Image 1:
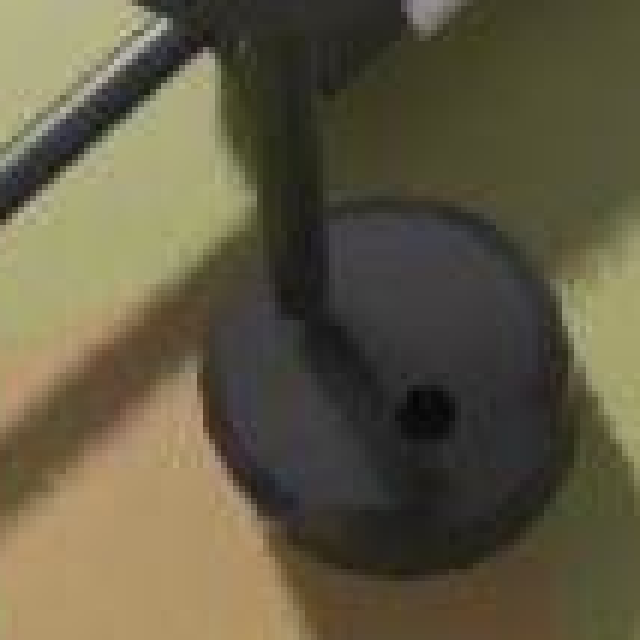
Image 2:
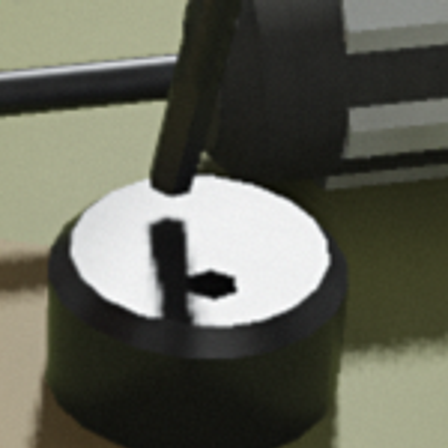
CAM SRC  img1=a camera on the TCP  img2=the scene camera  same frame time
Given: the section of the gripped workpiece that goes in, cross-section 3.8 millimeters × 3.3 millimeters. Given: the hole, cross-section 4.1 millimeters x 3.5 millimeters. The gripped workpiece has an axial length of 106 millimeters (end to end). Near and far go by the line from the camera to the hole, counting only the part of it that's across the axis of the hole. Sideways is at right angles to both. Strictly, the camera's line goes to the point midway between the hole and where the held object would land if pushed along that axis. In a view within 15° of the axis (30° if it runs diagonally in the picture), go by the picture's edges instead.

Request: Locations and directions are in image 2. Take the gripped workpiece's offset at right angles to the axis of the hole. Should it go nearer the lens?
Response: Yes
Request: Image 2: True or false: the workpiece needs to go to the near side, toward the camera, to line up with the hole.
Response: True
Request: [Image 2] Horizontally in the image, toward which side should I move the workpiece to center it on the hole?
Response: The right.
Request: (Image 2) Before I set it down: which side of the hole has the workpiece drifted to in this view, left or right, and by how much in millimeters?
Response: Left, 4 millimeters
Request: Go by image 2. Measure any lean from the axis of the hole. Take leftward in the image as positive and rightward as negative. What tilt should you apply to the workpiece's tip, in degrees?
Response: -9.6°
